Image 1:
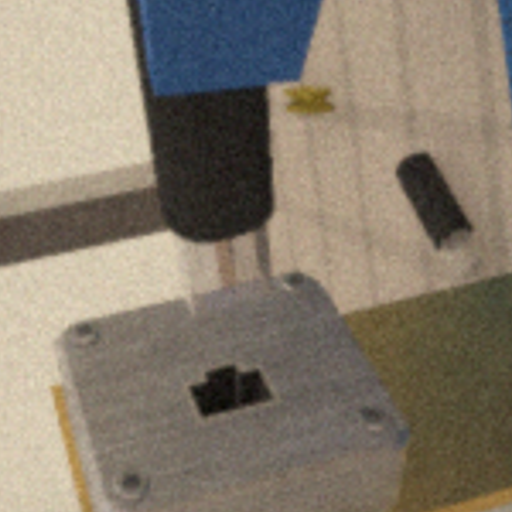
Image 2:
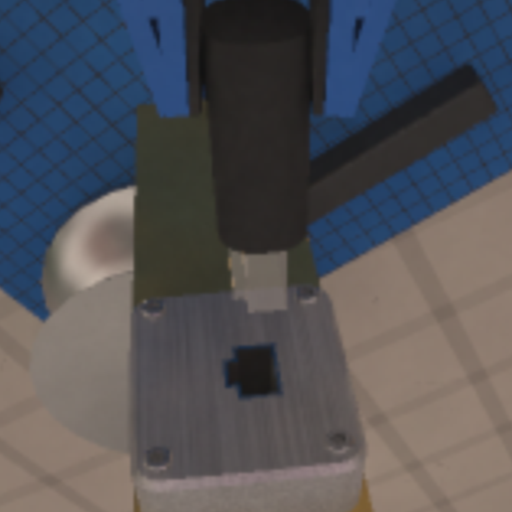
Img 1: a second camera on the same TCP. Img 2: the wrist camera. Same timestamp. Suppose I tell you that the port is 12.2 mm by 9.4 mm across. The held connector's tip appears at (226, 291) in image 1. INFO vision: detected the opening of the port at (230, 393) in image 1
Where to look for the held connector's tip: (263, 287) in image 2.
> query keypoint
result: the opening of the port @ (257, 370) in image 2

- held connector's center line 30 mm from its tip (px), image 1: (206, 110)
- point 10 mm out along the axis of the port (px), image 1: (230, 349)
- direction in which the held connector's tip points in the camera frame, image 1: [0.10, 0.74, 0.66]
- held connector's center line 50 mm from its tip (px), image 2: (255, 33)
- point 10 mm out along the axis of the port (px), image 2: (255, 336)
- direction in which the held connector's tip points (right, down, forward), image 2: [0.03, 0.67, 0.74]
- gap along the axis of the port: 23.8 mm
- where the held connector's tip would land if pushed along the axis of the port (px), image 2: (265, 373)
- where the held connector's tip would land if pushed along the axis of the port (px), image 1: (228, 402)
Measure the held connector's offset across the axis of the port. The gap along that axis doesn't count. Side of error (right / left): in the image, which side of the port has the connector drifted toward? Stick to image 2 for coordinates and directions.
Right
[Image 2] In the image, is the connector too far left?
No
